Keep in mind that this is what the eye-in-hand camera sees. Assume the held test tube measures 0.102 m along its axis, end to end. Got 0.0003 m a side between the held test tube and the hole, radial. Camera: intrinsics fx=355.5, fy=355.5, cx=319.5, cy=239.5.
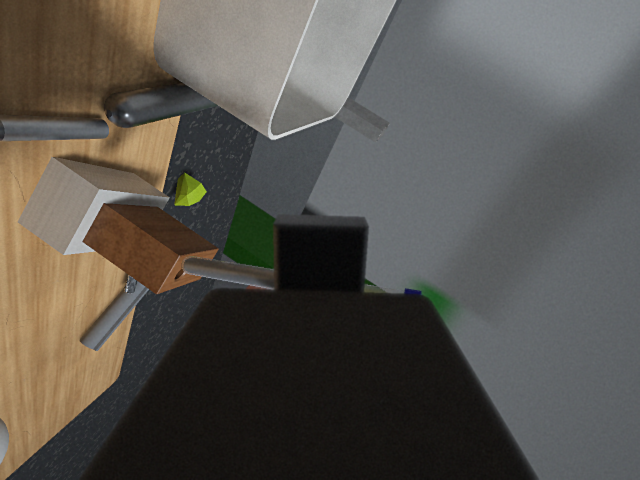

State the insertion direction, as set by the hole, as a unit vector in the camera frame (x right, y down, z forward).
[-0.83, -0.55, 0.08]
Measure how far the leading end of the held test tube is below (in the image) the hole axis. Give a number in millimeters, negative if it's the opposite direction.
-4
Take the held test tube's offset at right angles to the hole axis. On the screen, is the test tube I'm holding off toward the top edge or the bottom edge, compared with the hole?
top
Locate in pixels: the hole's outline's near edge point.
[178, 272]
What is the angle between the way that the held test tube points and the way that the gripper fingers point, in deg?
72
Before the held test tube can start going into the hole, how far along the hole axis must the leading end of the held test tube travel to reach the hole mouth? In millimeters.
9 mm
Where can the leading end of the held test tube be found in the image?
[183, 263]
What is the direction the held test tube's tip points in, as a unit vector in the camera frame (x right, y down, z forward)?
[-0.95, -0.13, 0.29]
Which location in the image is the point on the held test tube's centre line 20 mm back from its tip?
[222, 270]
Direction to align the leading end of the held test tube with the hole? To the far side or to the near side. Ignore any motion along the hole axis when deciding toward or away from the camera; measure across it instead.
far side
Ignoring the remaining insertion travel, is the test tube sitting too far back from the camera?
No.
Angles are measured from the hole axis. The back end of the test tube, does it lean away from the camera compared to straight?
No
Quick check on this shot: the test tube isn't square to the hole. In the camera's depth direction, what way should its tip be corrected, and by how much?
Toward the camera, 20°
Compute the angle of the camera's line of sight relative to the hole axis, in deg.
71
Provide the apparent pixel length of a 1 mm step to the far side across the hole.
0.6
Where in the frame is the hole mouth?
[181, 273]
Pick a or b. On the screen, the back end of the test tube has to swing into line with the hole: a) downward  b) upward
a
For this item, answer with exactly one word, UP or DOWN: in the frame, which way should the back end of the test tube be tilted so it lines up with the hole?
DOWN
